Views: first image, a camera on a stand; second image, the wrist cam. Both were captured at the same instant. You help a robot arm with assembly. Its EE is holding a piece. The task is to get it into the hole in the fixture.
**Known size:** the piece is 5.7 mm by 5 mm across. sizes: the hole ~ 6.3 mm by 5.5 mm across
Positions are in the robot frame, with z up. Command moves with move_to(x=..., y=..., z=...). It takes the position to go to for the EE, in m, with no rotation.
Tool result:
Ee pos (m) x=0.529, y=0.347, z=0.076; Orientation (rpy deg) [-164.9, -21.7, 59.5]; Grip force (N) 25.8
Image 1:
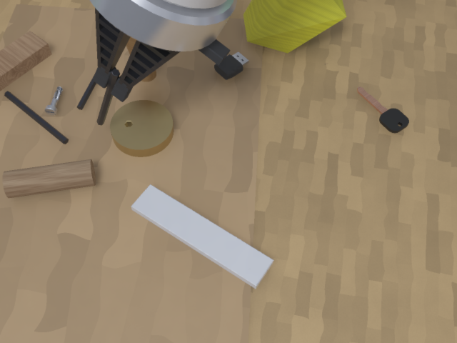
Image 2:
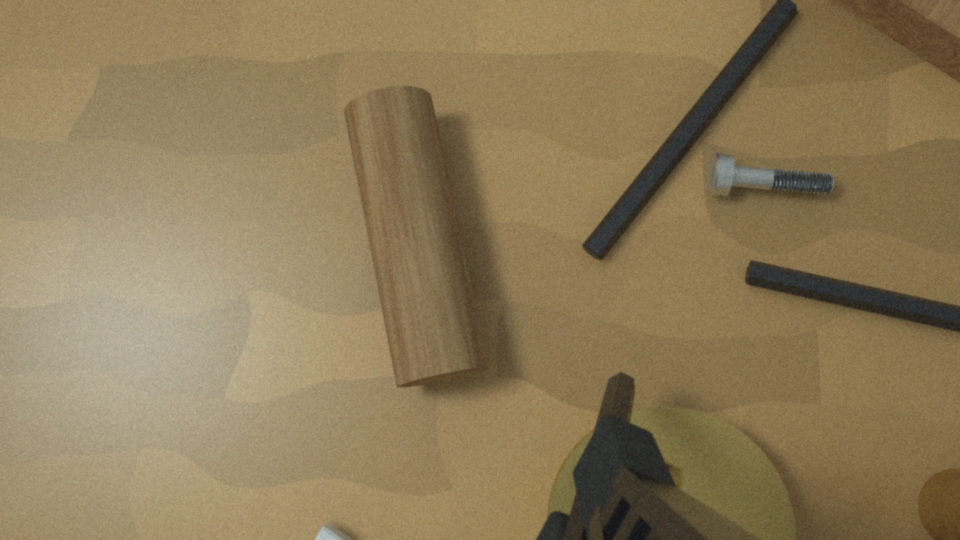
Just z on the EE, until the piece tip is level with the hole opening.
move_to(x=0.529, y=0.347, z=0.062)

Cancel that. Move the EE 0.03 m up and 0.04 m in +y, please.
move_to(x=0.529, y=0.387, z=0.106)
